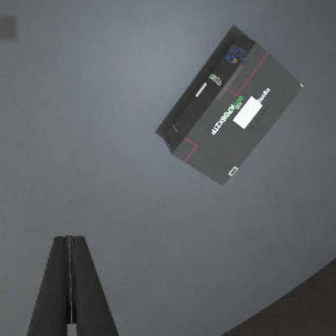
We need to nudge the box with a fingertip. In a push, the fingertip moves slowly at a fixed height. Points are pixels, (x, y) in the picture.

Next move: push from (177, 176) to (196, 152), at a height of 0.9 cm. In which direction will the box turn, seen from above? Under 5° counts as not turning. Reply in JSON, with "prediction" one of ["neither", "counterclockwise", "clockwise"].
{"prediction": "neither"}
